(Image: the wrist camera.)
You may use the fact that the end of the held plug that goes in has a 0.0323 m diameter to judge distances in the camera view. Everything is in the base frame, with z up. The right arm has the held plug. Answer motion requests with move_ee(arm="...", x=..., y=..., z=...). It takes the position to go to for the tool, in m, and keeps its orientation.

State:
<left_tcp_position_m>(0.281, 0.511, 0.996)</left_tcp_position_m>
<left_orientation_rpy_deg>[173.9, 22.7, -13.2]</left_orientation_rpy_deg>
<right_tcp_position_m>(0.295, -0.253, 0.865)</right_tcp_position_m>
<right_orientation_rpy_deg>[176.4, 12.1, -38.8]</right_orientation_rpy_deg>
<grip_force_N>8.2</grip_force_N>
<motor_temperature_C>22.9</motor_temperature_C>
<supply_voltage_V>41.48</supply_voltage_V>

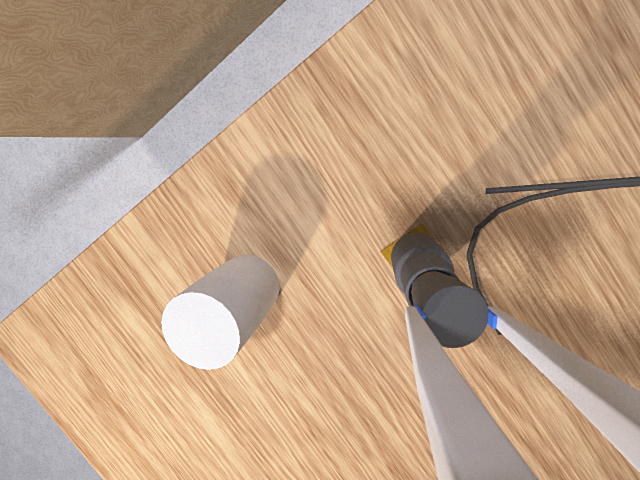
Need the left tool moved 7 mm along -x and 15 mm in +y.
move_ee(arm="left", x=0.274, y=0.526, z=0.996)
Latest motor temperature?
22.9 C
